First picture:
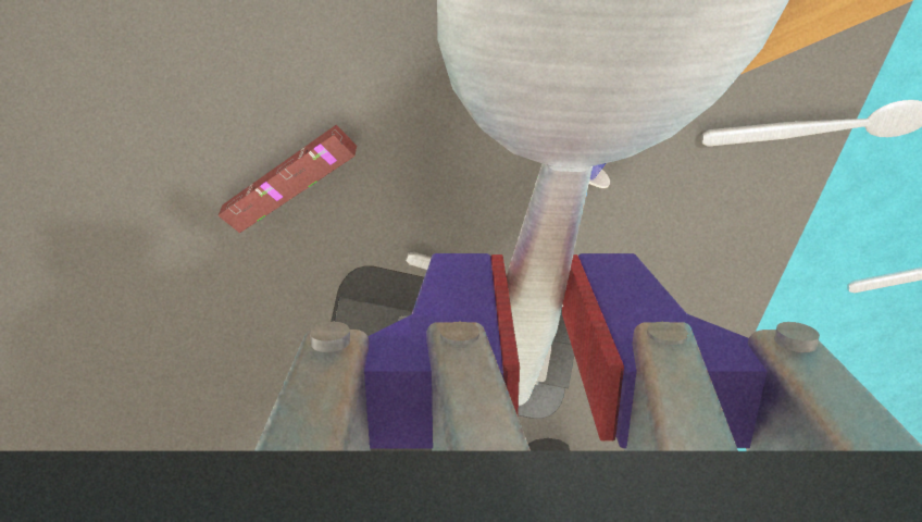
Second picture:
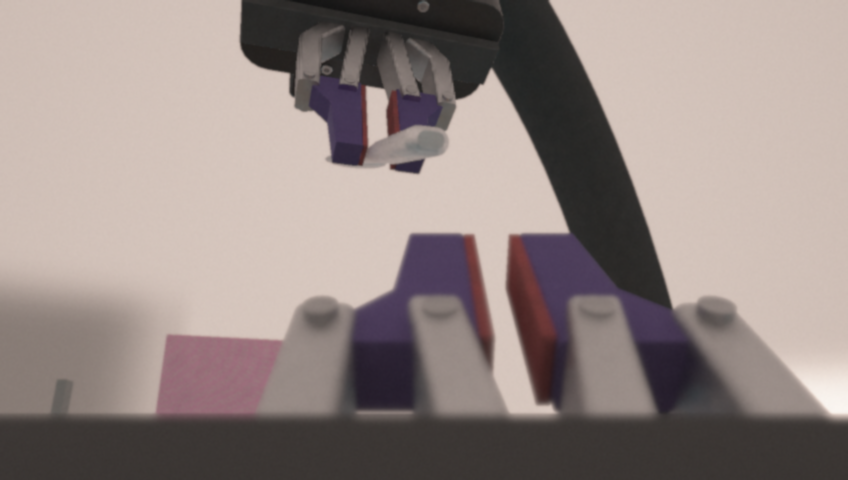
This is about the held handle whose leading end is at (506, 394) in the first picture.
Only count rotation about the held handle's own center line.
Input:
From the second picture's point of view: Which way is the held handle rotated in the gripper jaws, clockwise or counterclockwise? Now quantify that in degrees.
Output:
1.9° counterclockwise

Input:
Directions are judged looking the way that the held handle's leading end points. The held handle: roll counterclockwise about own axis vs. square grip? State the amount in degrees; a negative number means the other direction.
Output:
-1.9

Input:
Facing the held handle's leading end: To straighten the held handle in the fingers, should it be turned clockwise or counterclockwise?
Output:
clockwise

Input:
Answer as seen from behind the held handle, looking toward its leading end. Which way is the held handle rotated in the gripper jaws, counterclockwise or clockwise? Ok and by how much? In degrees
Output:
1.9° clockwise
